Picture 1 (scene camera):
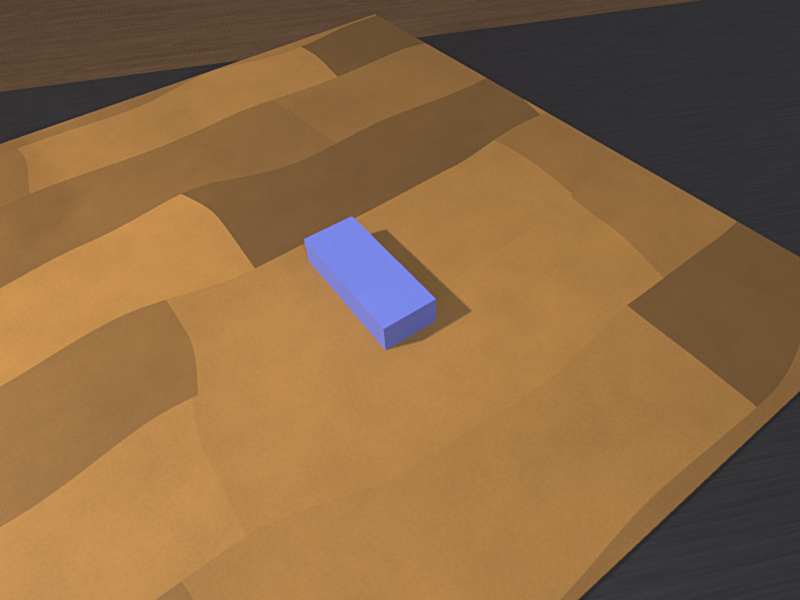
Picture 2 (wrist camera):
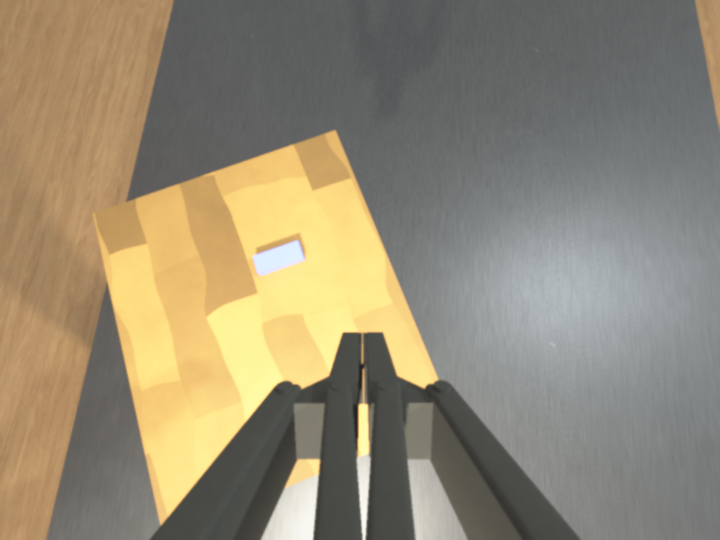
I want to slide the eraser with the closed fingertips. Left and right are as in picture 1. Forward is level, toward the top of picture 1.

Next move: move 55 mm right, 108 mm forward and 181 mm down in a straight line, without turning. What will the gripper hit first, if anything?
The eraser
